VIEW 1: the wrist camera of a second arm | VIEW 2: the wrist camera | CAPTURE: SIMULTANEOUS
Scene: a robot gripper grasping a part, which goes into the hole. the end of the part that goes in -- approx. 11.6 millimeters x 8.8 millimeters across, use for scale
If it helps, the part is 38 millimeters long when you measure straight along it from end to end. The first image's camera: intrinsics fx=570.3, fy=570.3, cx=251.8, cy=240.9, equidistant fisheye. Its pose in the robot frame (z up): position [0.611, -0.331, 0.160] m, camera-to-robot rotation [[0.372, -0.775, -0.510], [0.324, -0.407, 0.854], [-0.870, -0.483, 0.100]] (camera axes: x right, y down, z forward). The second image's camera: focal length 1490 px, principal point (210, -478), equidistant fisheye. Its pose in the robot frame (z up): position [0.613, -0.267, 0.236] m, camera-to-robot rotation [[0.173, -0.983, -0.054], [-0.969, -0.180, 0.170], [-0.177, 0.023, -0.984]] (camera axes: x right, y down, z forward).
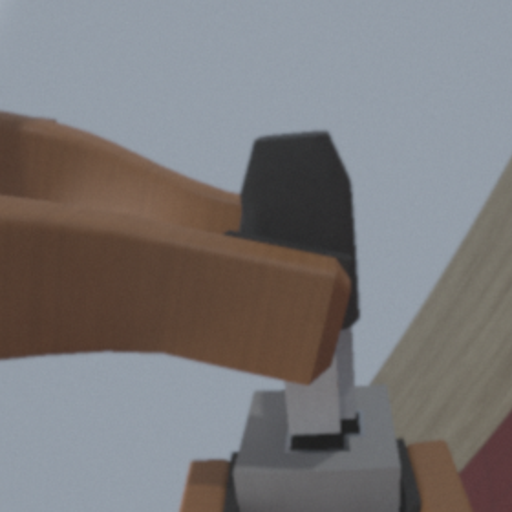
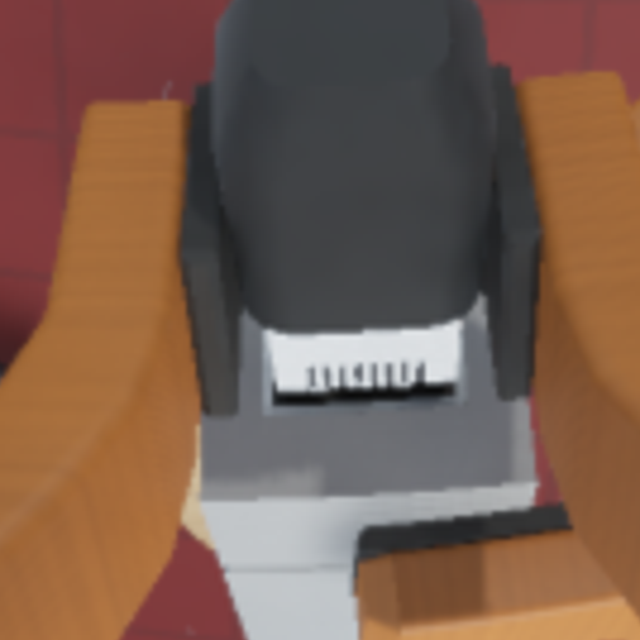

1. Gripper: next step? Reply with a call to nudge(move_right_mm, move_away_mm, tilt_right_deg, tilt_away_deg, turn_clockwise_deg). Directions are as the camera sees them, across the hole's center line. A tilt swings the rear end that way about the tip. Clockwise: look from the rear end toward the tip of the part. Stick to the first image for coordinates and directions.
nudge(0.2, 0.2, 0, 0, 0)
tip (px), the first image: (316, 411)
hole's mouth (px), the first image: (318, 425)
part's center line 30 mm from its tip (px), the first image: (298, 198)
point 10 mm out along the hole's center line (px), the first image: (313, 363)
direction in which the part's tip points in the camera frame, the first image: [0.11, 0.96, 0.24]
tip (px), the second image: (364, 344)
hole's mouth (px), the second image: (362, 355)
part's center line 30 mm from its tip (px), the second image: (353, 101)
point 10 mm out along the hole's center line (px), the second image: (359, 292)
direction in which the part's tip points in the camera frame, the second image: [0.10, 0.83, 0.55]
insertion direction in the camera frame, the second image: [0.10, 0.83, 0.54]
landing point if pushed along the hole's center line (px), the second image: (365, 358)
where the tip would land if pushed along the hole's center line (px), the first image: (317, 426)
